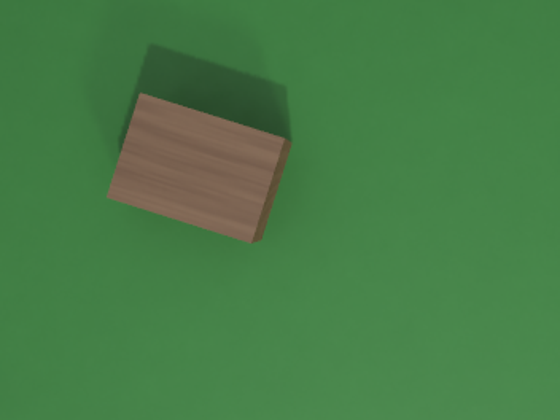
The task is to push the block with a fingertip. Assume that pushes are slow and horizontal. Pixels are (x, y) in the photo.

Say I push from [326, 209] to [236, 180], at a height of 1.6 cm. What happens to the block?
It slides along with almost no turn.
